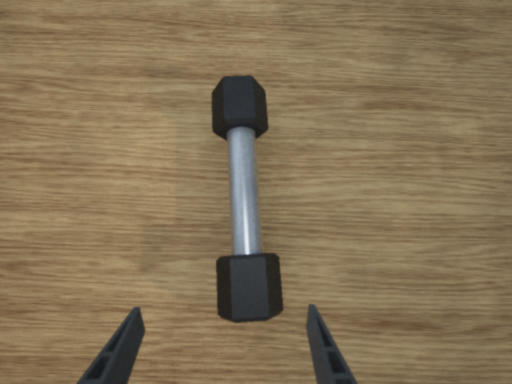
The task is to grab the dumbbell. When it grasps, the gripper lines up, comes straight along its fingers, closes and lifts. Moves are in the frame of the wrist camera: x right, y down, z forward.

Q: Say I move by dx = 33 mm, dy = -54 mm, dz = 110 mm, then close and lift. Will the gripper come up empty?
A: Yes.

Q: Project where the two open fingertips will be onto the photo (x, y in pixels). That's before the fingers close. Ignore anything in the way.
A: [240, 188] and [323, 187]
